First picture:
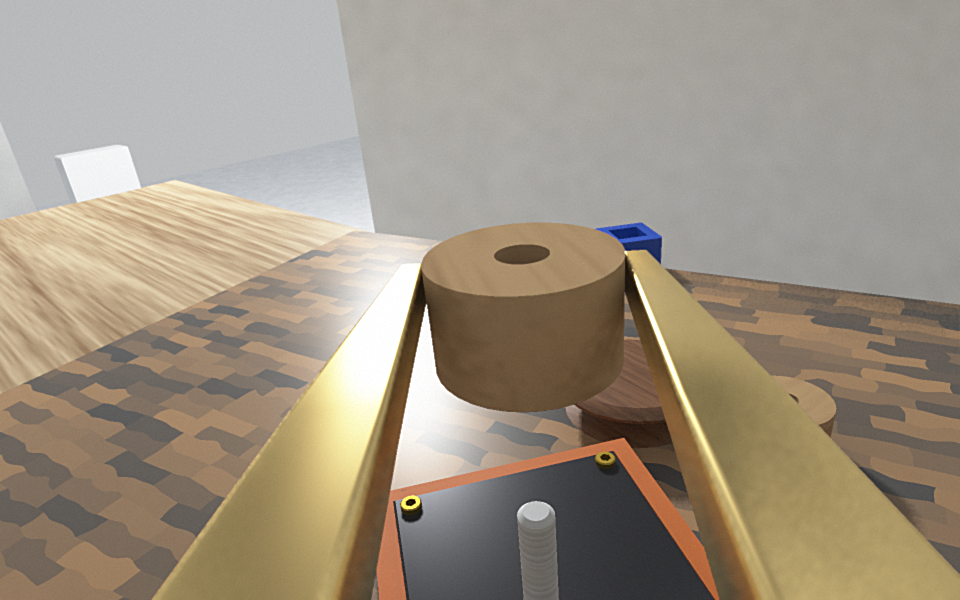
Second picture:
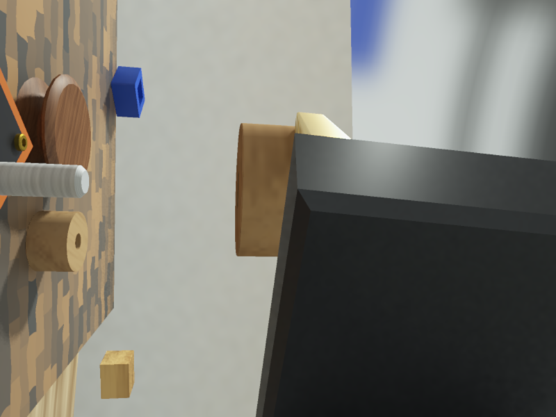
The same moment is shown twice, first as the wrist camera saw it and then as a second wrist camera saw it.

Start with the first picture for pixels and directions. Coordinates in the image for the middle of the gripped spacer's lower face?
(528, 358)

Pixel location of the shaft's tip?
(535, 510)

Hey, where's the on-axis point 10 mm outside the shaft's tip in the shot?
(533, 471)

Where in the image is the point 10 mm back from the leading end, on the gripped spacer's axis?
(525, 306)

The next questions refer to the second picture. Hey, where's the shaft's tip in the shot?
(85, 181)

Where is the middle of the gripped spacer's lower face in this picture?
(238, 190)

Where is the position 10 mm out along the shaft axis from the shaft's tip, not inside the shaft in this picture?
(130, 183)

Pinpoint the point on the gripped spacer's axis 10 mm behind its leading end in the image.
(278, 191)

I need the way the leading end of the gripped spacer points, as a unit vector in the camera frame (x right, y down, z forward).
[-0.99, -0.03, -0.15]

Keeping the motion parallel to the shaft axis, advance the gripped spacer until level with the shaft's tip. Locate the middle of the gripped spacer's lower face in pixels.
(84, 184)

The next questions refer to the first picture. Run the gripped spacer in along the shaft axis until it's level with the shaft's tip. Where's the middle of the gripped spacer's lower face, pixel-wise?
(537, 512)

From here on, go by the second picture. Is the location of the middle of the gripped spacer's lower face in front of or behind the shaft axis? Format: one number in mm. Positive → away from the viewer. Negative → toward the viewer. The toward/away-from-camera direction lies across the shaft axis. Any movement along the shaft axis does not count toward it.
-0.3

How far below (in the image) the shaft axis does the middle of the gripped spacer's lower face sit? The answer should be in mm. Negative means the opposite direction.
0.5

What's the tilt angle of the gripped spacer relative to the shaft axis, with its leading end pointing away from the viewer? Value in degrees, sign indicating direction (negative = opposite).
0

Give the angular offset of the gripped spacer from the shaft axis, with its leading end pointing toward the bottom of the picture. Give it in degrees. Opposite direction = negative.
0
